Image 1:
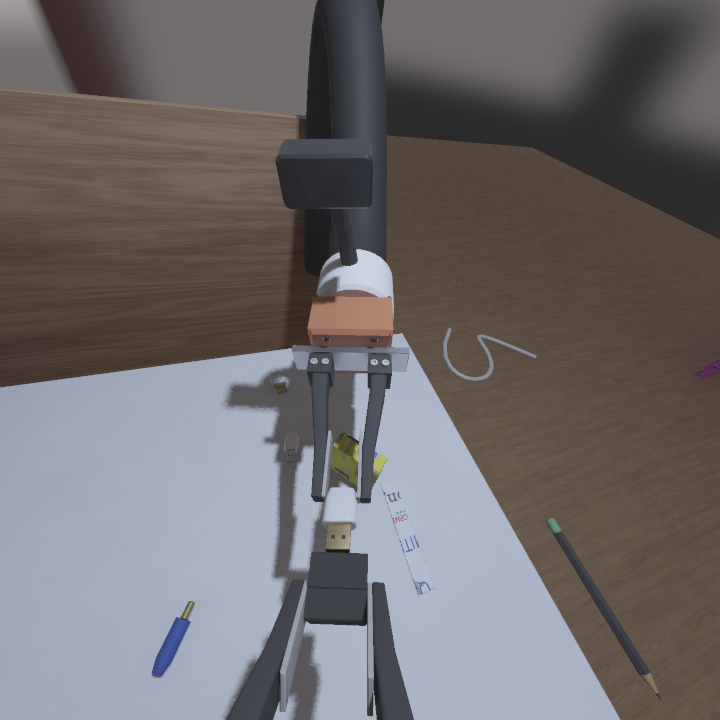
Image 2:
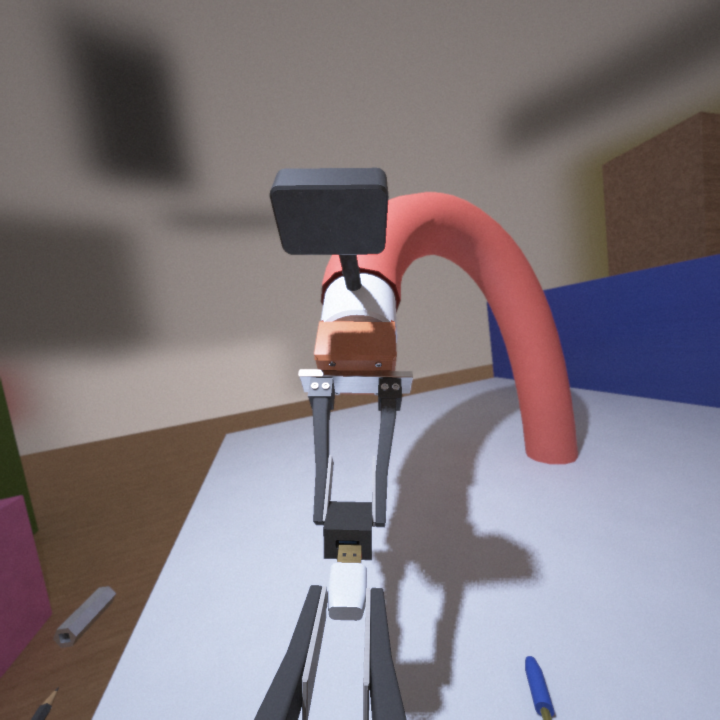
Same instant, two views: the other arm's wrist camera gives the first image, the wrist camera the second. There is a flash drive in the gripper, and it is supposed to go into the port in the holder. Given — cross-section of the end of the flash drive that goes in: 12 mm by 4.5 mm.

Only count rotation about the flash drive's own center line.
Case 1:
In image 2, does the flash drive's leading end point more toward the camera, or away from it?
away
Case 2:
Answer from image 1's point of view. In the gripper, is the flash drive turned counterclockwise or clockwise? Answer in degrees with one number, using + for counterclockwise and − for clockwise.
0
